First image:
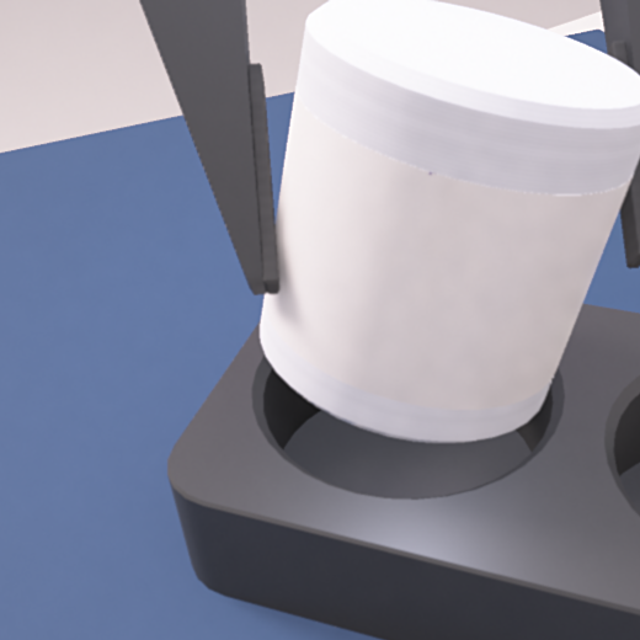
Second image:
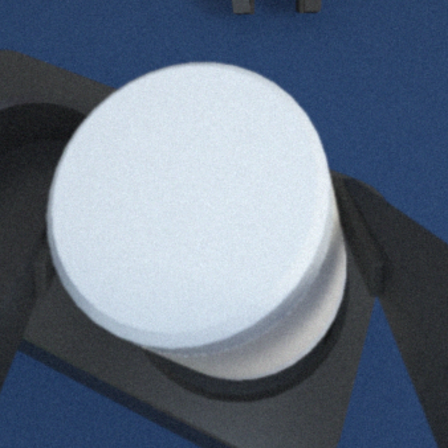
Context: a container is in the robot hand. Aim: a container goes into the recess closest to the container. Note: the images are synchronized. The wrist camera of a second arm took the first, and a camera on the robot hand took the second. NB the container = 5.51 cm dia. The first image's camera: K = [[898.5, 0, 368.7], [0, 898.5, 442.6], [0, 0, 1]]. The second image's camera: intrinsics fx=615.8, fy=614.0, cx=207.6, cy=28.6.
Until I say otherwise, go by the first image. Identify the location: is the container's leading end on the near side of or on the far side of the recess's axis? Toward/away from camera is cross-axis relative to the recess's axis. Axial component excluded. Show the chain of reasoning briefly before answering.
The first image: lower end at (402, 359), recess at (407, 383)
The second image: lower end at (239, 260), recess at (234, 272)
Let g be the gap along the axis, d the offset away from the first image's camera, and s the offset to the right in the first image
s ≈ -0.8 mm
In the first image it looks 4.6 mm out along the axis: 0.75 g + 0.66 d = 4.6
In the second image it looks 3.0 mm out along the axis: 0.34 g - 0.94 d = 3.0
Solving: g = 6.8 mm, d = -0.7 mm
So: Near side
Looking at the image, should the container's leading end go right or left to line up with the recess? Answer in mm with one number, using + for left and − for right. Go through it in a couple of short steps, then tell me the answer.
Lower end at (402, 359), recess at (407, 383)
Gap along the axis ≈ 6.8 mm
Pushed straight in, it lands at (402, 385)
Its miss has a component of 4.3 px left
Scale that way ≈ 5.1 px/mm
Offset = 4.3 / 5.1 = 0.8 mm
So: -0.8
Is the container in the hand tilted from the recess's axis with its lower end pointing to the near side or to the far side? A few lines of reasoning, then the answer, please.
If it were straight, the container would be seen about 51° from end-on
It's seen about 59° from end-on
Its upper end leans 59 - 51 = 8° to the far side, so its lower end points to the near side
So: Near side
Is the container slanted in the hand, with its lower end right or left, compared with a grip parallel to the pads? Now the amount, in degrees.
14° left
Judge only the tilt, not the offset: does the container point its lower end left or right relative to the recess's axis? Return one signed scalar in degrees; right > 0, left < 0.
-13
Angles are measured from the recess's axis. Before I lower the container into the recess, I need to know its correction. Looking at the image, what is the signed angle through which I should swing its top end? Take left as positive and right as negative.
13°
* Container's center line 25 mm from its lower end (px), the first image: (435, 239)
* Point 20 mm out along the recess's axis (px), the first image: (407, 299)
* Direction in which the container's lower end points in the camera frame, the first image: [-0.20, 0.78, 0.59]
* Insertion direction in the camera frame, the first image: [0.02, 0.71, 0.70]
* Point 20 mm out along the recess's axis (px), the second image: (237, 243)
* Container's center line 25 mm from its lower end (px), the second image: (217, 232)
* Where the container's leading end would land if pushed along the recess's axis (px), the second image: (238, 269)
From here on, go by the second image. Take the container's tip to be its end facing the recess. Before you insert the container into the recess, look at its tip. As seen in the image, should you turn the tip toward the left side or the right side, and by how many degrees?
The left side, 13 degrees
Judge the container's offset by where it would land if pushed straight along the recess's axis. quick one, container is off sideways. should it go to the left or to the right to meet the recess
to the left
